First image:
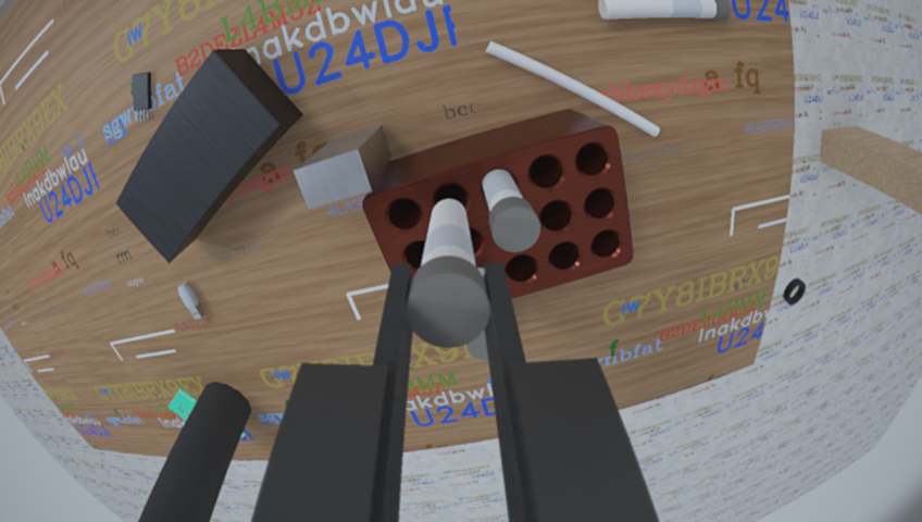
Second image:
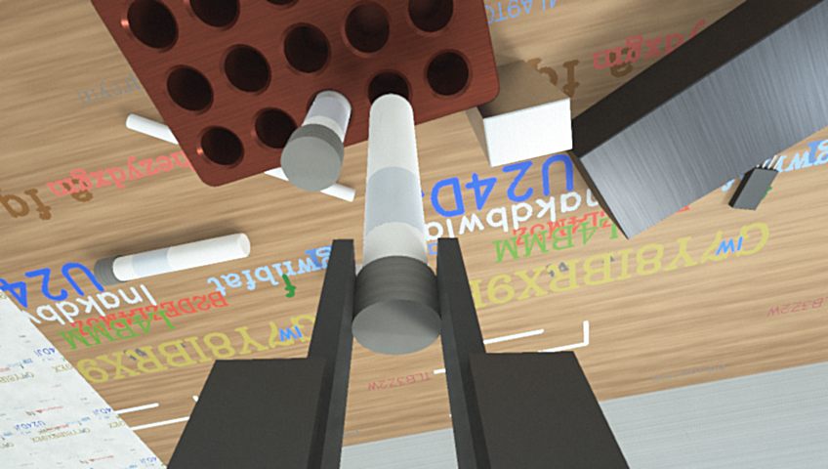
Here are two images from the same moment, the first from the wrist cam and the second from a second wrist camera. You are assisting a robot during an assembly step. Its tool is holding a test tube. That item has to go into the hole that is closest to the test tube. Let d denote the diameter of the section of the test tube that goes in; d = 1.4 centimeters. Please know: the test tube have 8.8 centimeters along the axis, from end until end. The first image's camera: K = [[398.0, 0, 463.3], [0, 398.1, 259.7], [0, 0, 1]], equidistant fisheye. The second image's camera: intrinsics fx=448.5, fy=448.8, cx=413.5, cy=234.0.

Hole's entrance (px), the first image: (451, 201)
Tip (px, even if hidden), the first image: (449, 215)
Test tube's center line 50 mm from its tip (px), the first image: (448, 253)
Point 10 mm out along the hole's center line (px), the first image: (451, 208)
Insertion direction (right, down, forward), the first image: [-0.04, -0.47, 0.88]
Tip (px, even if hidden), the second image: (391, 113)
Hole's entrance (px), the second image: (388, 94)
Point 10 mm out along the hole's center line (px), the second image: (388, 102)
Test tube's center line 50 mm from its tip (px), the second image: (393, 205)
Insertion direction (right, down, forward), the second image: [-0.04, -0.53, 0.85]
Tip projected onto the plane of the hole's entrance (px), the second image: (391, 96)
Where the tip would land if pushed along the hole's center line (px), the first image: (448, 199)
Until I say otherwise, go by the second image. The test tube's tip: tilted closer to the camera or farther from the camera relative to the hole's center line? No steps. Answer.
Closer
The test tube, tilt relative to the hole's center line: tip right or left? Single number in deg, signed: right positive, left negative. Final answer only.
-1
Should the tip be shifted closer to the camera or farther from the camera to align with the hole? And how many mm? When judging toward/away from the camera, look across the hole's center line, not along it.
Closer, 1 mm
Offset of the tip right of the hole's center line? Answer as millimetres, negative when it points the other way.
1
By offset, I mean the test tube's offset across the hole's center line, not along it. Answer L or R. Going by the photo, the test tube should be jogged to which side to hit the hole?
L
